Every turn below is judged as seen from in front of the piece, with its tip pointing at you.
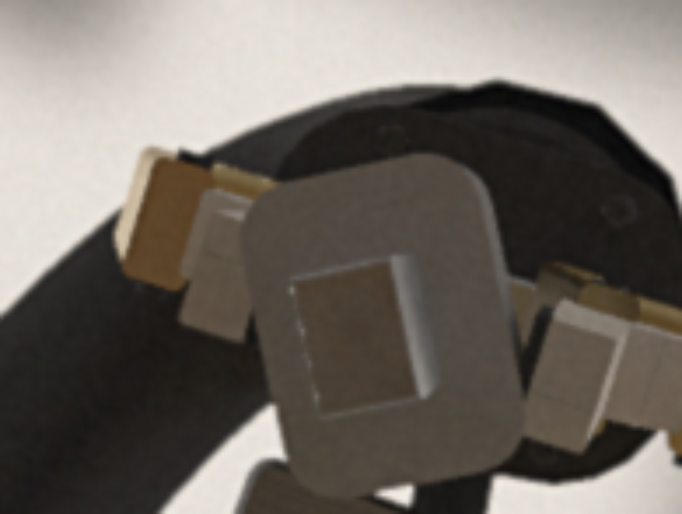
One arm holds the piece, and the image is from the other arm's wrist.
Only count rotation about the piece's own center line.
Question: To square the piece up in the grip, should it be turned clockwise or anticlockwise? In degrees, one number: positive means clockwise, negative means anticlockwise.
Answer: 30

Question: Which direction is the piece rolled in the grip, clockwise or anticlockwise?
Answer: Anticlockwise
